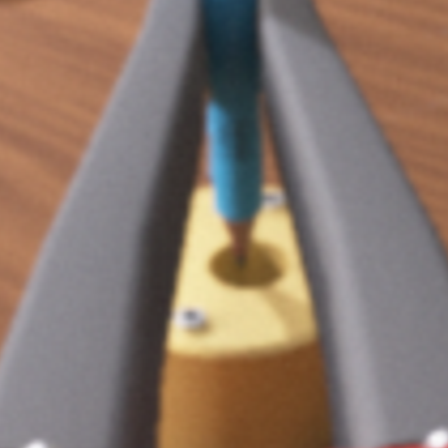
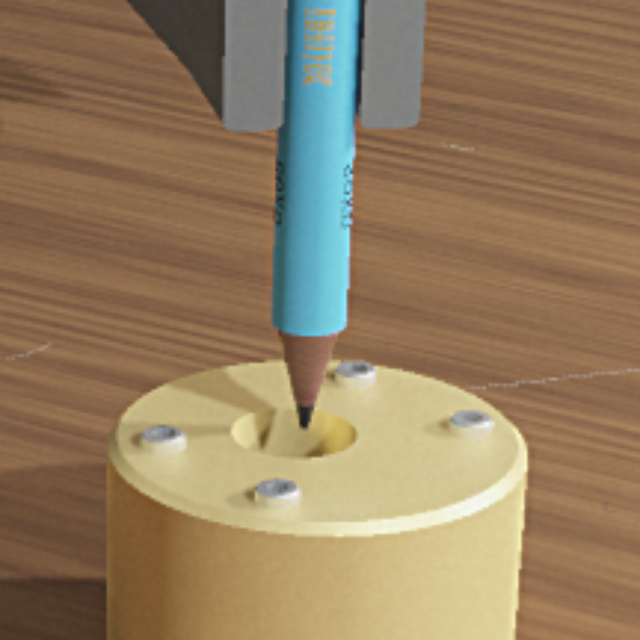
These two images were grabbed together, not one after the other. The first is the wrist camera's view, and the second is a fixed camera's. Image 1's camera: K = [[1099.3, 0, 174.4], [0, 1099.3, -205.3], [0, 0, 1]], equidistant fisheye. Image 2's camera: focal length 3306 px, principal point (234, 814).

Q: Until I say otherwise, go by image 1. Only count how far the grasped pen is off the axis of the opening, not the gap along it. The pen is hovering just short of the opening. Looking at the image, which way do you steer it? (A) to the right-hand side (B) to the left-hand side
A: A
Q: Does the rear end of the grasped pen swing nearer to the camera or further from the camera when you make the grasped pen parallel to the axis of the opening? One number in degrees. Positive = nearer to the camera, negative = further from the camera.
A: 0
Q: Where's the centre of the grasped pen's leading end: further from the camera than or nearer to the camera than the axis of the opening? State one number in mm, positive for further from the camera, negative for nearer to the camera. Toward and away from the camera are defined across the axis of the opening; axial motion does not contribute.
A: -1.1
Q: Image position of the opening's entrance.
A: (248, 264)
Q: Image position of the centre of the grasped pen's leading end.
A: (241, 267)
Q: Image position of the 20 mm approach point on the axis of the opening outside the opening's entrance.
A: (246, 188)
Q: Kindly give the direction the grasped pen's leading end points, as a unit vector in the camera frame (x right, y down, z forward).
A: [0.06, 0.97, 0.24]
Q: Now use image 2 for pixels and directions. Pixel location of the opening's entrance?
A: (294, 432)
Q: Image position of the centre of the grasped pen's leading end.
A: (304, 428)
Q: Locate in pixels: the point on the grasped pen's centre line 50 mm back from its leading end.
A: (317, 88)
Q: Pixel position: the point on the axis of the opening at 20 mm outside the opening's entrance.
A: (299, 301)
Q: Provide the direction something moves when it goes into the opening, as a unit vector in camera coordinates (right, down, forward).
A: [-0.02, 0.86, 0.50]
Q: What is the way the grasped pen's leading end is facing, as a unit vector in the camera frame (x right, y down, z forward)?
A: [-0.03, 0.86, 0.50]
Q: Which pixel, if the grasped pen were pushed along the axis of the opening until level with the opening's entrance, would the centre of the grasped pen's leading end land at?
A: (304, 429)
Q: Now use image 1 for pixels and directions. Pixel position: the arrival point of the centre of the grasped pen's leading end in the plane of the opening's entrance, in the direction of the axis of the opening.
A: (241, 267)
